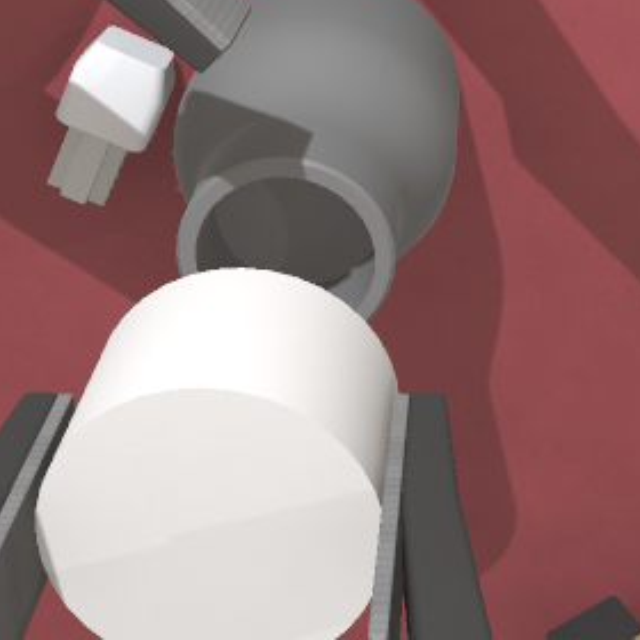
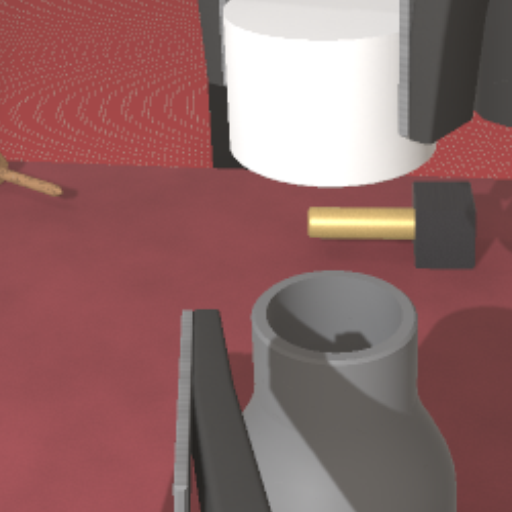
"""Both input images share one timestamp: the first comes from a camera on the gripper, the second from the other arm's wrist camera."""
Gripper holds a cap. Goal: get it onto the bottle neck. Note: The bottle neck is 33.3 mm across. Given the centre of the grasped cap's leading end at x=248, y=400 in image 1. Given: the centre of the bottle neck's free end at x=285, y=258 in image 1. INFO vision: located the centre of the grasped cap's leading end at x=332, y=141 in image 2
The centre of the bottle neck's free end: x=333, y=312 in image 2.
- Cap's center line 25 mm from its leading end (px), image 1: x=213, y=527
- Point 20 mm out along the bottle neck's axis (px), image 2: x=332, y=223
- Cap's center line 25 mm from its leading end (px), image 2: x=330, y=15
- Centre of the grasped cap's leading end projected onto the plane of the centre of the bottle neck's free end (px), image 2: x=335, y=310
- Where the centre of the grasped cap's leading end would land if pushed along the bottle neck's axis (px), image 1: x=286, y=262

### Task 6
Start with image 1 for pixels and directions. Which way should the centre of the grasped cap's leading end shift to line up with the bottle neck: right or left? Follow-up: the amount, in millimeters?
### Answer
Left, 0.3 mm

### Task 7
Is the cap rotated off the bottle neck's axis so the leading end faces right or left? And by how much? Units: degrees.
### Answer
0.0 degrees
